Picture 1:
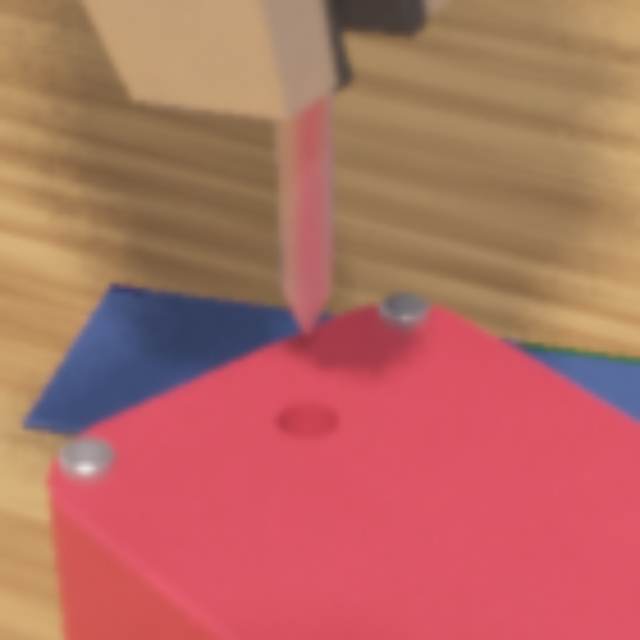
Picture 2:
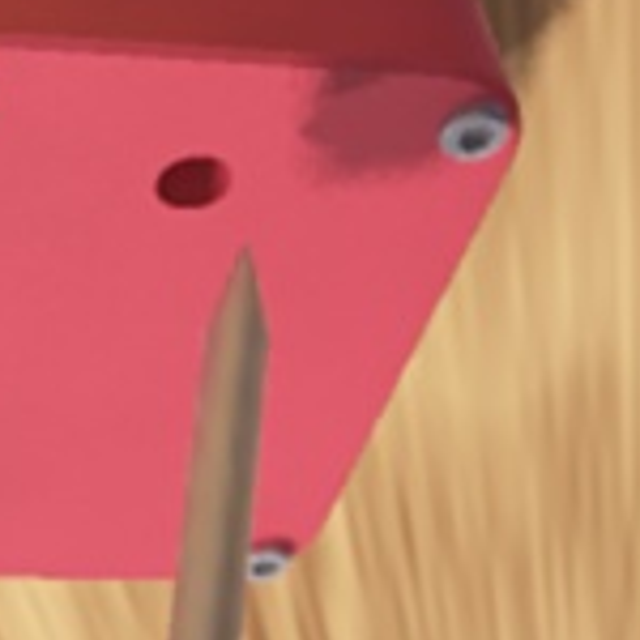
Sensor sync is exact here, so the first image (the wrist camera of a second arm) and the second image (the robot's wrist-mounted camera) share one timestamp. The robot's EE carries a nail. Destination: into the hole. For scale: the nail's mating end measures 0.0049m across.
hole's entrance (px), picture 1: (308, 420)
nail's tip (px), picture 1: (307, 331)
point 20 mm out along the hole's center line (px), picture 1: (306, 245)
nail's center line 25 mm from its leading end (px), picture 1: (305, 154)
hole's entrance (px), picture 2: (193, 182)
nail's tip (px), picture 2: (246, 246)
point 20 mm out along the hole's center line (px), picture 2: (241, 388)
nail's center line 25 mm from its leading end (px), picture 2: (212, 566)
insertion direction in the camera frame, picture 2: [-0.11, -0.73, 0.67]
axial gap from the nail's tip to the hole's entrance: 8.6 mm
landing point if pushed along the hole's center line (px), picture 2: (225, 163)
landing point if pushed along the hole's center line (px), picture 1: (307, 403)
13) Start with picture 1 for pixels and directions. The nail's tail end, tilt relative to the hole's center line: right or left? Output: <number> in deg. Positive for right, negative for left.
0
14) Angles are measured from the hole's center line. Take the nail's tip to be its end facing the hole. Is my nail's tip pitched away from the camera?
Yes.
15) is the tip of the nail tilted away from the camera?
yes
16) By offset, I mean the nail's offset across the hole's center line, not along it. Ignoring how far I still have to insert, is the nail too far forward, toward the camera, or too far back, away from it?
It's too far back.
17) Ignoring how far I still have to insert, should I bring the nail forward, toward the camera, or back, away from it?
I should bring it forward.
